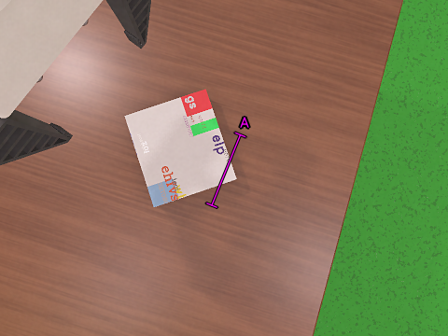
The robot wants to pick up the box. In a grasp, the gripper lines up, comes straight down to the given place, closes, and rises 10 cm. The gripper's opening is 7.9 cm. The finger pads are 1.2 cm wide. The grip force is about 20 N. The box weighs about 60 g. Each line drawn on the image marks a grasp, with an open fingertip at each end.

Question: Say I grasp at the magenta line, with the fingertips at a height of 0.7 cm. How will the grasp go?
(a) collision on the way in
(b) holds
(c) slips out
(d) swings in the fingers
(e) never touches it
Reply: c
